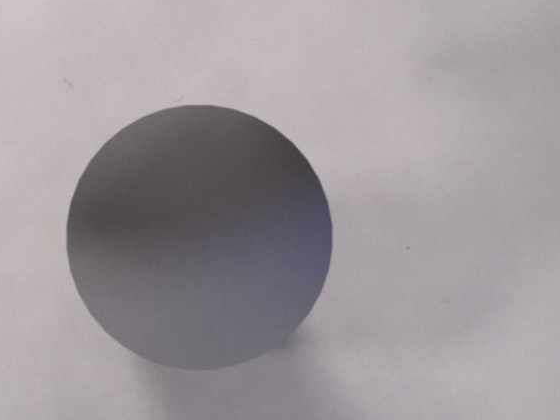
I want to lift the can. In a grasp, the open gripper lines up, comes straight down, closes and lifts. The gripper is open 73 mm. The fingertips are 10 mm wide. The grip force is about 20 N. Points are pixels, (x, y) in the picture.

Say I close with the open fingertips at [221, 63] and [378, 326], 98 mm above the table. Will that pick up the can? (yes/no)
no
